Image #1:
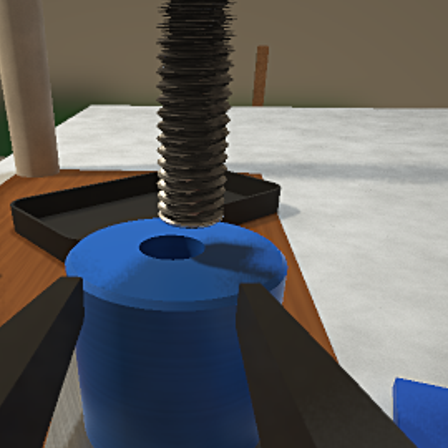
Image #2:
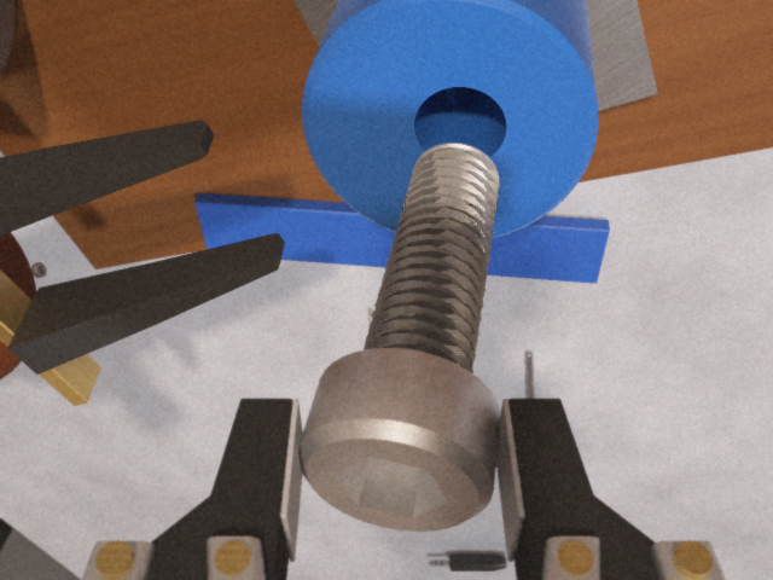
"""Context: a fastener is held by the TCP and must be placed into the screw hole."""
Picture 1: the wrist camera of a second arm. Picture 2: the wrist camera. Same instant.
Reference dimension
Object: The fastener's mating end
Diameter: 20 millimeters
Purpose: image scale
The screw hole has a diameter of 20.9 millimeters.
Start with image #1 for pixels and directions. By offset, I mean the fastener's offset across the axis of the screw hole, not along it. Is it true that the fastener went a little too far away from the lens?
No
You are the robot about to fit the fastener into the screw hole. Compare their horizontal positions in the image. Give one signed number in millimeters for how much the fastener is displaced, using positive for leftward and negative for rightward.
-5.6 mm
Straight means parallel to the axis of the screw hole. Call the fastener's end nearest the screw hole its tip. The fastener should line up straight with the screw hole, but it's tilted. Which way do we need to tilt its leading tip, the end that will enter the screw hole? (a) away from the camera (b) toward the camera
b
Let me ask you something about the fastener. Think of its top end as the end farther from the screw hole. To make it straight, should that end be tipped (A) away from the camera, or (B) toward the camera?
A
